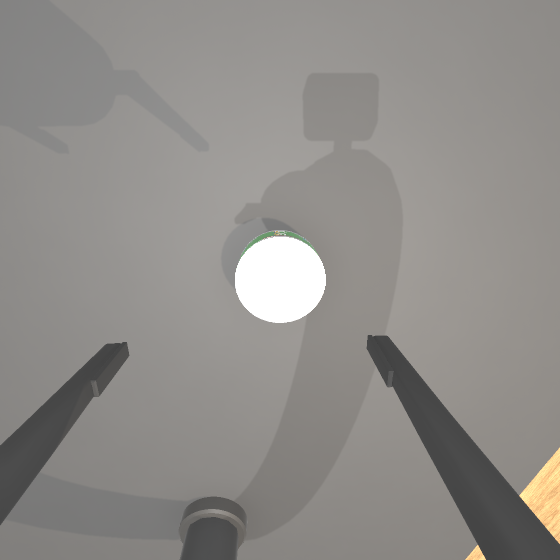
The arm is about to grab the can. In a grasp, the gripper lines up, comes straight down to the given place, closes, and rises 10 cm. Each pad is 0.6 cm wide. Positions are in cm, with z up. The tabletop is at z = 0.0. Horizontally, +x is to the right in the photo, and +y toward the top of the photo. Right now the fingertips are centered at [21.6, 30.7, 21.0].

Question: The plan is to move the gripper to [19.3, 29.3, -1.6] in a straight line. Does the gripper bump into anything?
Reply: Yes
